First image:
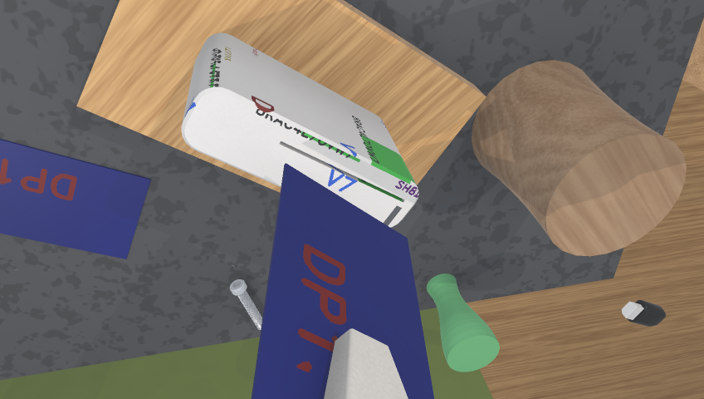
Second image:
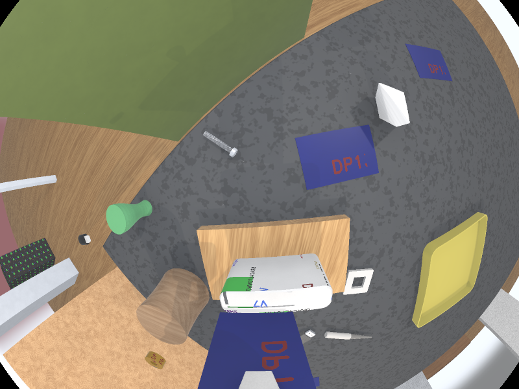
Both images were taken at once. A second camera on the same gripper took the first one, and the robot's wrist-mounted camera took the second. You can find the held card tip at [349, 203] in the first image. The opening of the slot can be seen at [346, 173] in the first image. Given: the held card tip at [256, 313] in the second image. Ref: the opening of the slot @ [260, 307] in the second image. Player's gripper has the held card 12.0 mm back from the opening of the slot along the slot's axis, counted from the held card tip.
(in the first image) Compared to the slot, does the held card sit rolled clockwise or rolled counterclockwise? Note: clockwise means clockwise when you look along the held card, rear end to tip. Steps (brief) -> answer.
Across its tip, its midline runs from [288, 165] to [403, 236]
Matched to the slot, that would run from [284, 170] to [407, 232]
So it's rolled about 5° clockwise
Answer: clockwise
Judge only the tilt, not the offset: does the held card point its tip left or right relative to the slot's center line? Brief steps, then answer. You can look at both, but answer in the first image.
Tip at [349, 203]
50 mm back along its center line: [353, 318]
If it were straight, that would be at [382, 309]
The difference has a component of 30.4 px left
At about 3.72 px/mm, that's 30.4 / 3.72 = 8.2 mm
Its rear end leans asin(8.2 / 50) = 9° that way, so its tip points right
Answer: right
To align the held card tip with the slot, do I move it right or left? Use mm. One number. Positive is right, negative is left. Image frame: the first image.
2.1
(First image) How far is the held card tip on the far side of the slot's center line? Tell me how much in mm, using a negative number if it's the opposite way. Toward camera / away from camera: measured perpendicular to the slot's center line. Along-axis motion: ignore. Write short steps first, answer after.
The first image: tip at [349, 203], slot at [346, 173]
The second image: tip at [256, 313], slot at [260, 307]
Let g be the gap along the axis, d the offset away from the first image's camera, and s the offset to the right in the first image
s ≈ -2.1 mm
In the first image it looks 10.1 mm out along the axis: 0.55 g + 0.84 d + 0.01 s = 10.1
In the second image it looks 5.2 mm out along the axis: 0.68 g - 0.39 d + 0.62 s = 5.2
Solving: g = 12.0 mm, d = 4.2 mm
Answer: 4.2
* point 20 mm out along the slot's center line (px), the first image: [356, 205]
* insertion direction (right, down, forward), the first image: [-0.17, -0.55, 0.82]
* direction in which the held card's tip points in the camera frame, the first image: [-0.02, -0.60, 0.80]
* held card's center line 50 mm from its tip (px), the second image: [256, 363]
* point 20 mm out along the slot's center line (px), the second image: [258, 324]
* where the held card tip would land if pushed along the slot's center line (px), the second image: [257, 303]
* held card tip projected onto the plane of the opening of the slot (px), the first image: [343, 184]
